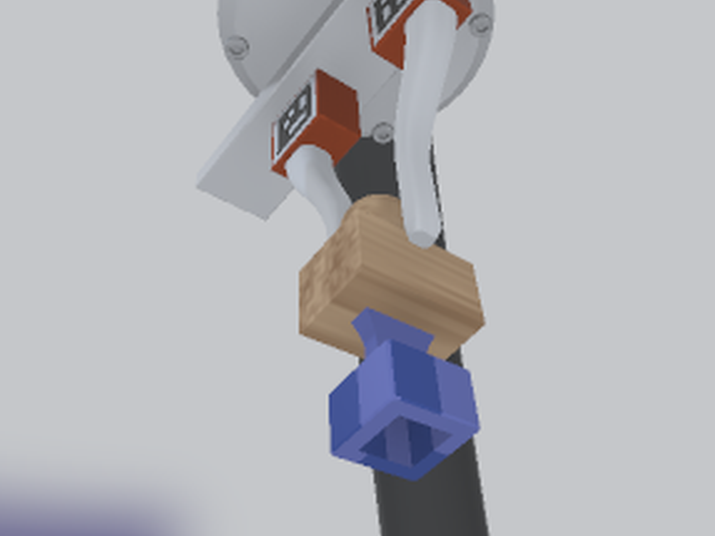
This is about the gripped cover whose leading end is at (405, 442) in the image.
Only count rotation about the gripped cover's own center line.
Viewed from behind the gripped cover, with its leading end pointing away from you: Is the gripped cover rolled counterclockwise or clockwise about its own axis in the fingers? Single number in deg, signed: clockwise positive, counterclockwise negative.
1
